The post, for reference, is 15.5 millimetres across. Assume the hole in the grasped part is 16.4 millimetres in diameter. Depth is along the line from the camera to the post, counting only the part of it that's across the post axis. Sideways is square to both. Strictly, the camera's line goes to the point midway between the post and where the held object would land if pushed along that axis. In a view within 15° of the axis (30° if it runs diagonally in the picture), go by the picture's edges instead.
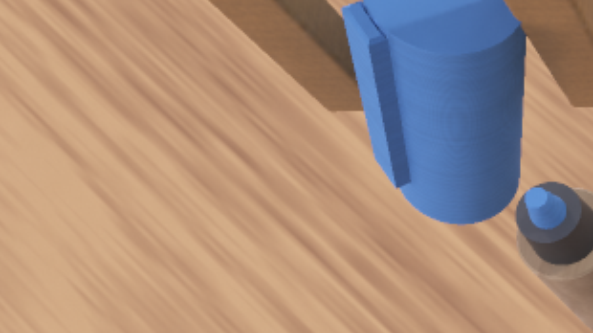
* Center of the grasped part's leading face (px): [458, 172]
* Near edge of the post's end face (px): [542, 205]
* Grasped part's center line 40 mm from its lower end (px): [450, 44]
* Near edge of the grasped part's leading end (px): [493, 217]
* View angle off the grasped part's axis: 26°
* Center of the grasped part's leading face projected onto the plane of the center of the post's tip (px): [530, 246]
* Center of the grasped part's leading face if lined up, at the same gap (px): [467, 115]
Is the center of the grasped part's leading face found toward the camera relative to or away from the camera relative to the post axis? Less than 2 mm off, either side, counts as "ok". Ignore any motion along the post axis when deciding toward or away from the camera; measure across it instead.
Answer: Toward
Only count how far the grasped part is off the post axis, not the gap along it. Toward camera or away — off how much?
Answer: 7.7 mm toward the camera.
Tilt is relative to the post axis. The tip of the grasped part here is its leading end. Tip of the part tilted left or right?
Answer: Left
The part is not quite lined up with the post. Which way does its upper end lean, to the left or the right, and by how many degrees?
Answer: To the right, 16°
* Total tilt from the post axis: 22°
